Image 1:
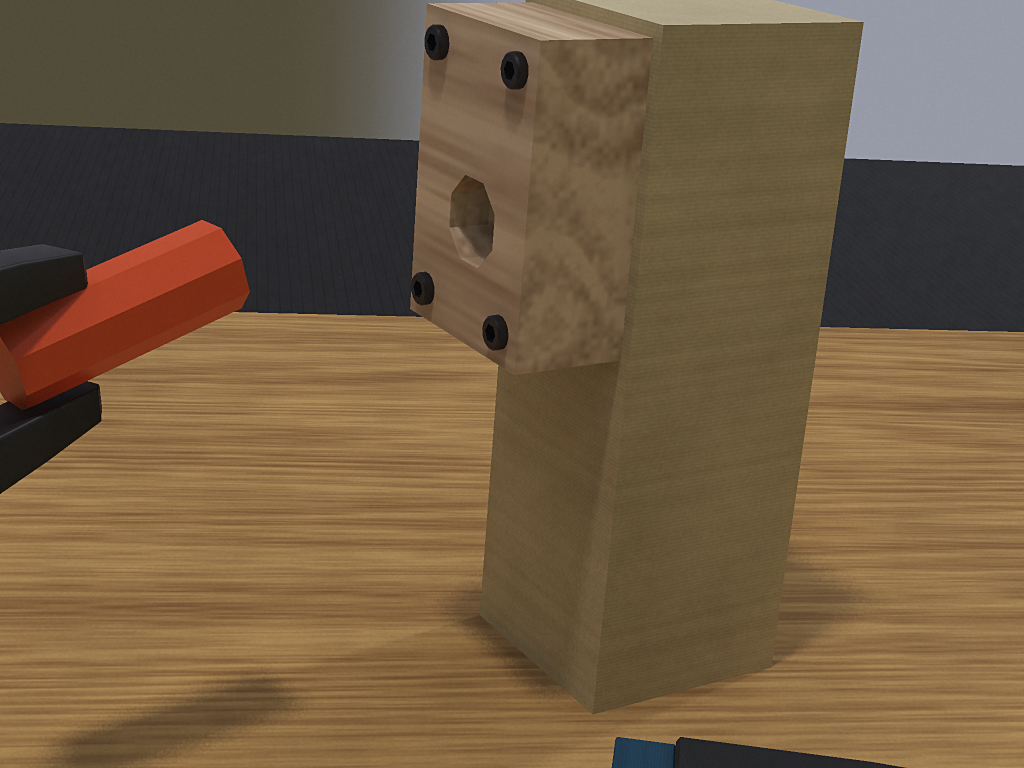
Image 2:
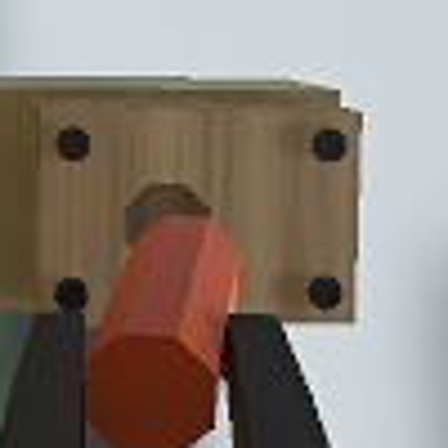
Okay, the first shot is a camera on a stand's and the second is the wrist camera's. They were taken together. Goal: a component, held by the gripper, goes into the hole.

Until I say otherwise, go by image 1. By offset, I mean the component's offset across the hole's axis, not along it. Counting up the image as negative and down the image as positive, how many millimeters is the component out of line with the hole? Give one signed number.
+3 mm
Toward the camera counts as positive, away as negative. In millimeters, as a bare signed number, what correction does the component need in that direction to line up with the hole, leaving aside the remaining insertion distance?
3
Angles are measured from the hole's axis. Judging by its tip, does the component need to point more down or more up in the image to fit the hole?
down
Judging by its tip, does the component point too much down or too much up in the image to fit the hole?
up
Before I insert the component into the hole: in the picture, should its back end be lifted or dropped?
Lifted
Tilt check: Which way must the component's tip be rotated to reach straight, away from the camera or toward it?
The tip must be rotated 4° toward the camera.
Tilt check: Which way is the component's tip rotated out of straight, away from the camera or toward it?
The tip is rotated 4° away from the camera.
